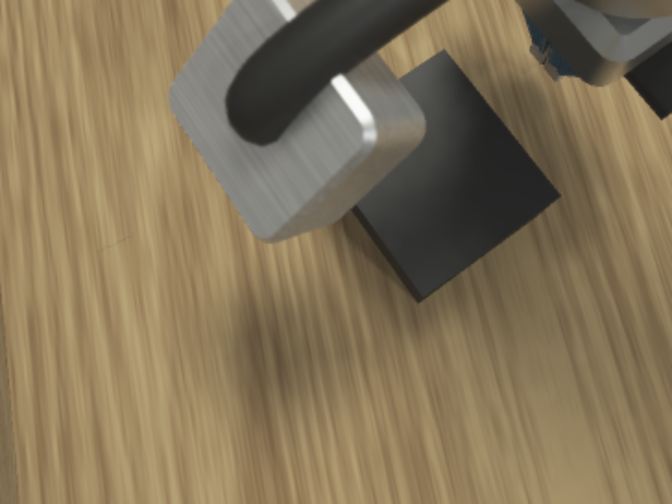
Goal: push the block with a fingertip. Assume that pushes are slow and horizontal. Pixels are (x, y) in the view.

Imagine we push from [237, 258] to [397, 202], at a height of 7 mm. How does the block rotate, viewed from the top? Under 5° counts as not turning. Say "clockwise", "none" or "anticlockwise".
none
